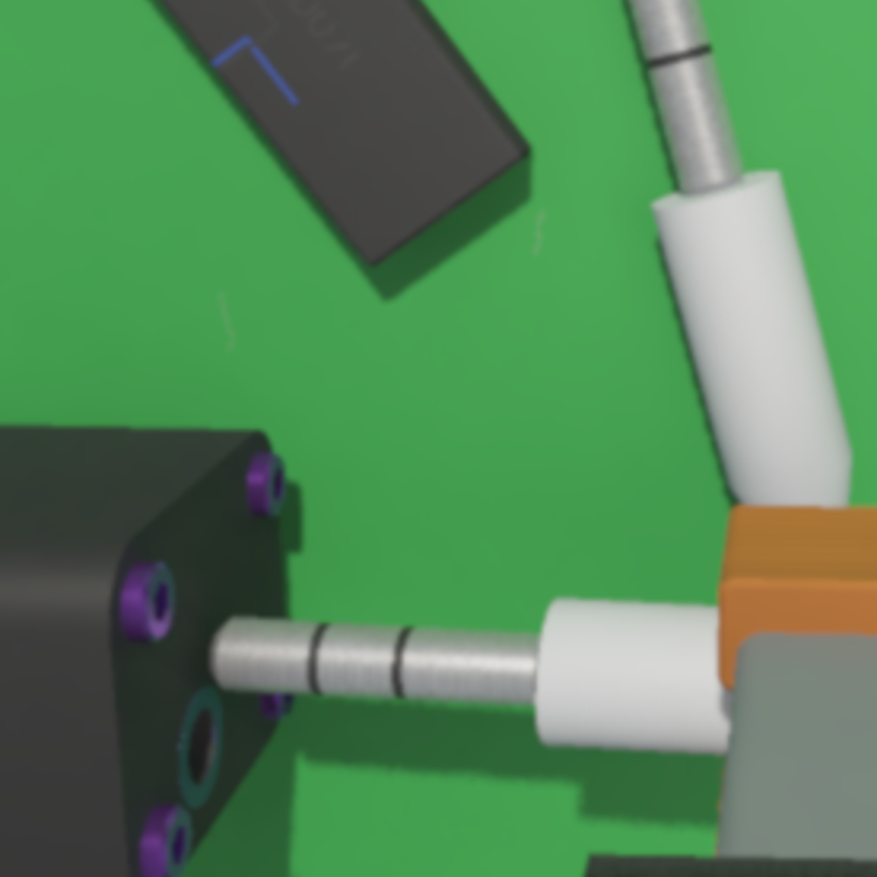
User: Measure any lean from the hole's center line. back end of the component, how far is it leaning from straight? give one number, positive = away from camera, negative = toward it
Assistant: -4°
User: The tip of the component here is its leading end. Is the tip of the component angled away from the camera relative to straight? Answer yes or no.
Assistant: yes
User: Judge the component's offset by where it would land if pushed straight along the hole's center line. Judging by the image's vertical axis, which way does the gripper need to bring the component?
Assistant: Down
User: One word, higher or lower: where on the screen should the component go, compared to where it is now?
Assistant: lower
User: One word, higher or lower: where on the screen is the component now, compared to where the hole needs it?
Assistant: higher
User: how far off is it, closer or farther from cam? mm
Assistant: closer, 2.3 mm
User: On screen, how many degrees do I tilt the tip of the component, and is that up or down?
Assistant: 2°, down
